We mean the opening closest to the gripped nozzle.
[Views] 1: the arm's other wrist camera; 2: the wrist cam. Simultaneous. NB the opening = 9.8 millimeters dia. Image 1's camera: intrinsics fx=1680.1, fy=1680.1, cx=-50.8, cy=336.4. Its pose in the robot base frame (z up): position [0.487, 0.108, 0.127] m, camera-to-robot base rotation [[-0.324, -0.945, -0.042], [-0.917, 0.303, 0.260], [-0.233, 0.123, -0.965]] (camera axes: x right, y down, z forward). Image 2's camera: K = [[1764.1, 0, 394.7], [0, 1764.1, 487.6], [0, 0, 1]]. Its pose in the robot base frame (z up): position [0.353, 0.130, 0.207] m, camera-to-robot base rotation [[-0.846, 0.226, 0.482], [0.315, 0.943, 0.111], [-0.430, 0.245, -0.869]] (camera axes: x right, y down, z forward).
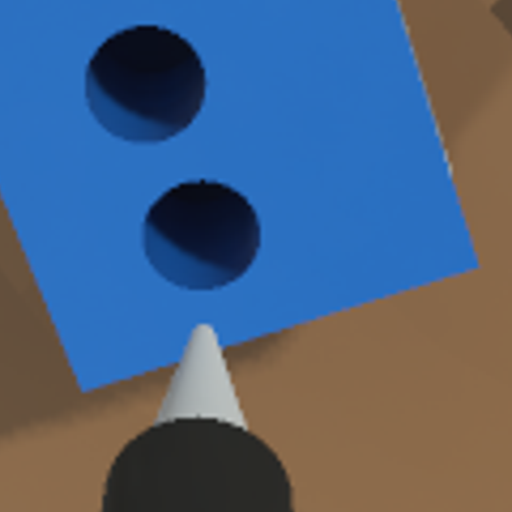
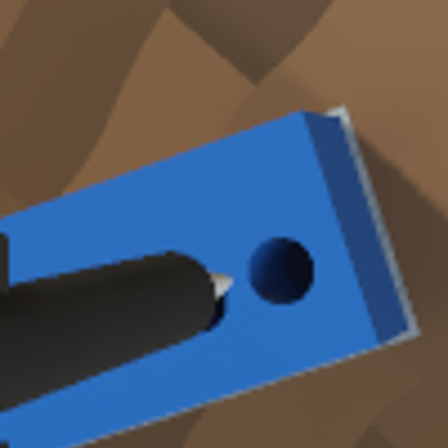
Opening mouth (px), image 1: (201, 236)
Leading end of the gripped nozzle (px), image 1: (203, 334)
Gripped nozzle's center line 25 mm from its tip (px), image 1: (197, 506)
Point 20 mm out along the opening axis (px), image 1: (202, 328)
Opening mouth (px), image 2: (281, 271)
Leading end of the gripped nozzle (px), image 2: (226, 281)
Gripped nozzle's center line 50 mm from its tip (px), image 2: (100, 318)
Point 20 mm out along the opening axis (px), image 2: (246, 279)
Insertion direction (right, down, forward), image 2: [0.17, -0.17, 0.97]
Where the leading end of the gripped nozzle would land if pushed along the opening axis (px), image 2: (270, 271)
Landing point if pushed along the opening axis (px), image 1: (200, 218)
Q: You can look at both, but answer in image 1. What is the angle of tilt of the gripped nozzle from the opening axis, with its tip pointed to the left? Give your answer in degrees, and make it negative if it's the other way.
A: -1.2
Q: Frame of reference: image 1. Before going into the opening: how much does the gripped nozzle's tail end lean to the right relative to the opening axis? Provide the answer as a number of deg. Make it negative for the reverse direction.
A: -1.2
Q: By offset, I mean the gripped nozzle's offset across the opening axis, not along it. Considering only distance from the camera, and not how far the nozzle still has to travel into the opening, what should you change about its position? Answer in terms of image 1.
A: Move it farther from the camera
